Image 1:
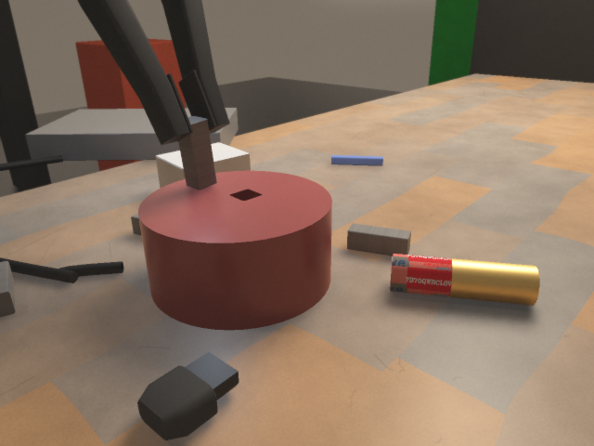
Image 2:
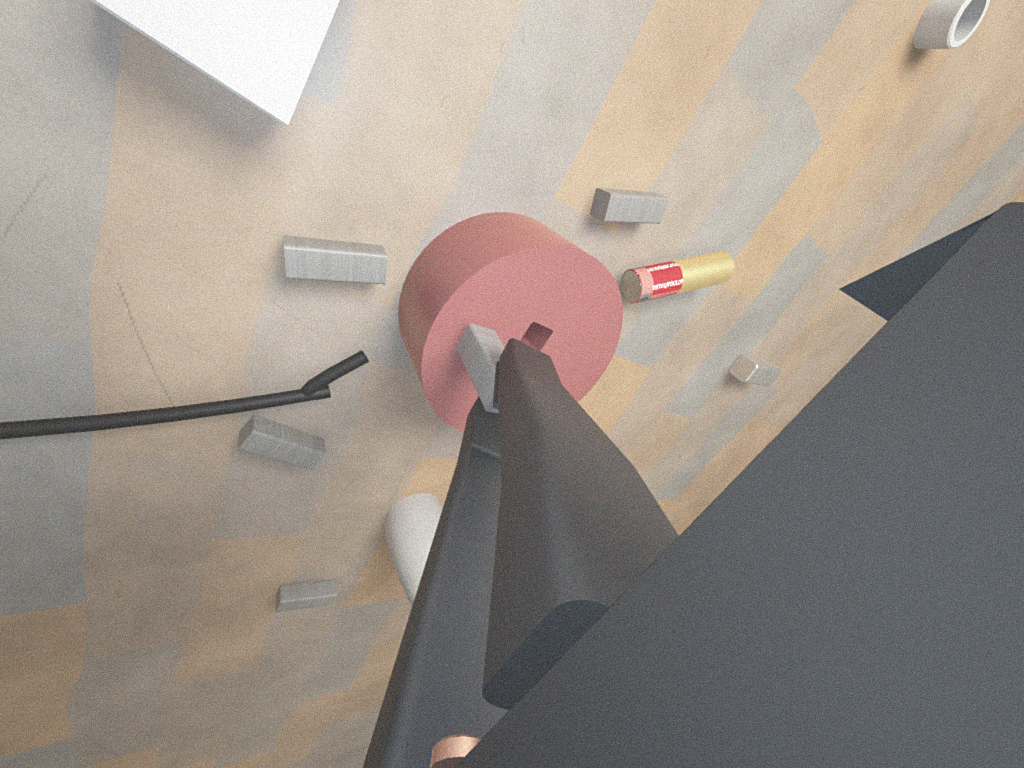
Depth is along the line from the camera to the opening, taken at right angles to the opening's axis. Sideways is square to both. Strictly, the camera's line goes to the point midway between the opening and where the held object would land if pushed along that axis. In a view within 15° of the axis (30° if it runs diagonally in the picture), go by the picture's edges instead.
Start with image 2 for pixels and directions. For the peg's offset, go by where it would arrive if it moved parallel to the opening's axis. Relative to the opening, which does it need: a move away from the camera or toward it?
away
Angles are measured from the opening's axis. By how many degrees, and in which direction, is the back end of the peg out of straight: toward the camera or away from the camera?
2°, away from the camera
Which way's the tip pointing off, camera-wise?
Toward the camera.
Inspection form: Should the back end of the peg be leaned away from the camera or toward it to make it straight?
The back end should be leaned 2° toward the camera.
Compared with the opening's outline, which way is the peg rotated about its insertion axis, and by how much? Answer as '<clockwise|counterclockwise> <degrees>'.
counterclockwise 4
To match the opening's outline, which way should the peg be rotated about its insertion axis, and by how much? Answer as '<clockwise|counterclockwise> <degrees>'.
clockwise 4
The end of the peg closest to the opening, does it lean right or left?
It leans right.
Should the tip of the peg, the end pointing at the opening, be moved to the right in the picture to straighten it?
No
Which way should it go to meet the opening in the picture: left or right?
Right
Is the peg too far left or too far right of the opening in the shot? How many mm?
Left, 18.7 mm
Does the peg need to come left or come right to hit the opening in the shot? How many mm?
Right, 18.7 mm
